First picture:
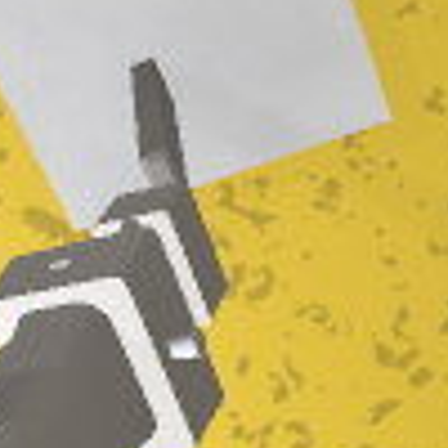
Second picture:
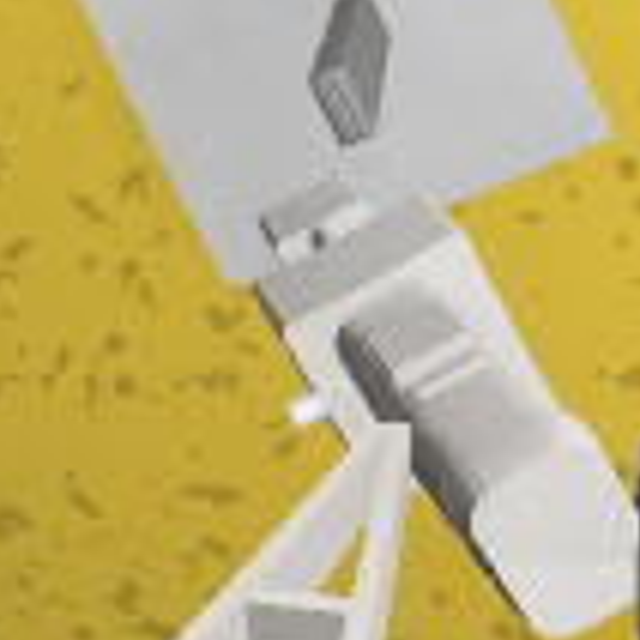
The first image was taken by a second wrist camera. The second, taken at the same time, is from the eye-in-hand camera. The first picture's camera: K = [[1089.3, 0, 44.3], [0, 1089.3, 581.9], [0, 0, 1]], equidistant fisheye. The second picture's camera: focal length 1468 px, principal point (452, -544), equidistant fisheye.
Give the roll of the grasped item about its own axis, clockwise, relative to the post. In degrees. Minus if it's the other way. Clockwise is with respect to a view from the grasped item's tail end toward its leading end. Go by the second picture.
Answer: 0
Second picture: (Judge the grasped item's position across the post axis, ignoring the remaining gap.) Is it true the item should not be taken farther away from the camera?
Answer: Yes
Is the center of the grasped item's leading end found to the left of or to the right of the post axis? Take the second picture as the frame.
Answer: right
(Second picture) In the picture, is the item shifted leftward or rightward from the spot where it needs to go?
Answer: It's shifted rightward.
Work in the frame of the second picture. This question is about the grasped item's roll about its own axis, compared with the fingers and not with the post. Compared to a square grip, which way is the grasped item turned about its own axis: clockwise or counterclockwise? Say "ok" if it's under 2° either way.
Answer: counterclockwise
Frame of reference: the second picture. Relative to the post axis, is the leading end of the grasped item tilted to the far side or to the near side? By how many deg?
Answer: 7° to the far side
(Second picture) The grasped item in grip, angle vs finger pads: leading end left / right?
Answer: left
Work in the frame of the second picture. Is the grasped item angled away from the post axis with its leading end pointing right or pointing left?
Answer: left
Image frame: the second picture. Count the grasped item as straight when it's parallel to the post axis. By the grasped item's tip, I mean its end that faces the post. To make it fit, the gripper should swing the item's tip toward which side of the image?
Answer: Right
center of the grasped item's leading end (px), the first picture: (173, 241)
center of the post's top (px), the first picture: (166, 184)
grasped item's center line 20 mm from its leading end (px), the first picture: (123, 319)
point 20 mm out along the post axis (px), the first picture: (173, 242)
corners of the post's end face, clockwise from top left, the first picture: (143, 163), (165, 155), (187, 204), (166, 212)
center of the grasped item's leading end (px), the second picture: (329, 252)
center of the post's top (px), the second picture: (340, 109)
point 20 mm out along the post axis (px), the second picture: (327, 162)
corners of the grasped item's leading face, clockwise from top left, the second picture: (253, 216), (340, 171), (401, 285), (318, 330)
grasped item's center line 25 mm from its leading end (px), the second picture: (399, 341)
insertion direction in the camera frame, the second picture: [0.01, 0.11, 0.99]
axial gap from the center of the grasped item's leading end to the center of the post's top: 32 mm
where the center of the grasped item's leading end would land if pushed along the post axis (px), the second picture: (350, 155)
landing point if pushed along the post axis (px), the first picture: (160, 147)
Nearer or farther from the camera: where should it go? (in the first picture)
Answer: farther
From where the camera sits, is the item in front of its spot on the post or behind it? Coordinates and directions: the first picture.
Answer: in front
